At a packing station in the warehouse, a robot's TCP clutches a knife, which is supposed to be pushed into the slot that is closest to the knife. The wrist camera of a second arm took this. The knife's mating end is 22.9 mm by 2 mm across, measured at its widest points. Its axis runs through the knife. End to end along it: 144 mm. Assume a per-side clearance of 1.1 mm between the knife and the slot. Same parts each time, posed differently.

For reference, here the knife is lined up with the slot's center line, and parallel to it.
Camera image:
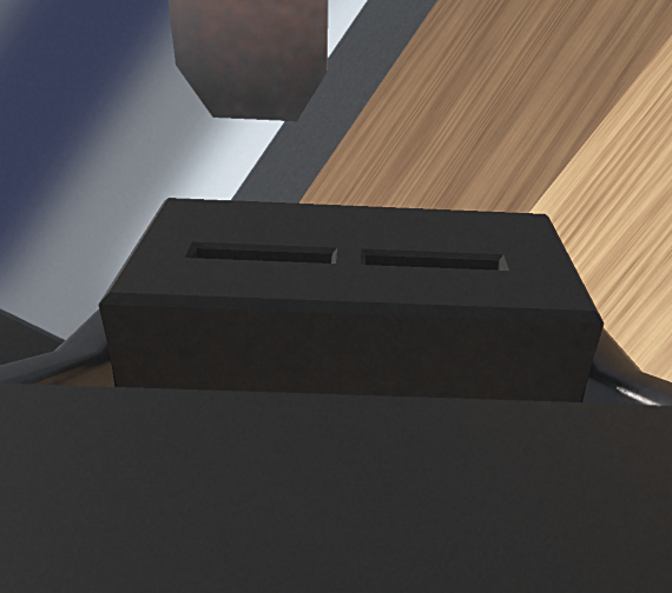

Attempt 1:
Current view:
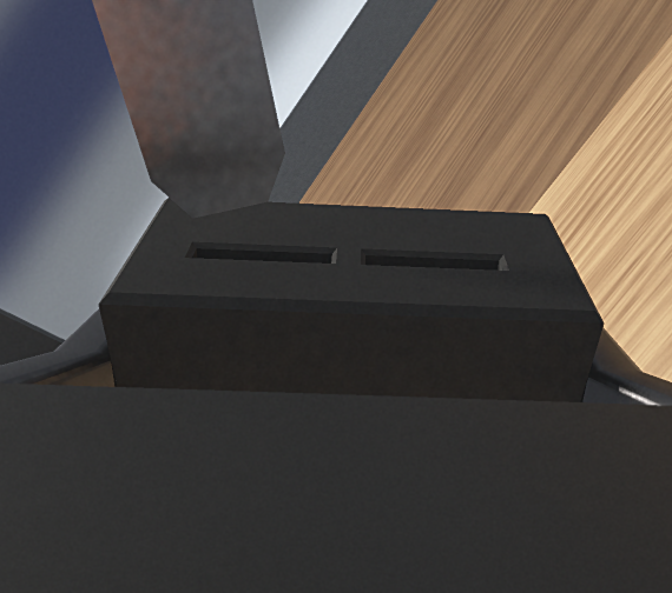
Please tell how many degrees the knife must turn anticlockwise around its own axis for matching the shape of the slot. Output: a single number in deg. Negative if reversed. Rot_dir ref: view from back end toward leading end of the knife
-15

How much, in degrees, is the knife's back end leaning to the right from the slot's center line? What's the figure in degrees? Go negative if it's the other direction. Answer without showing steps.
-10
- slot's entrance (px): (262, 252)
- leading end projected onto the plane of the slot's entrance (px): (233, 246)
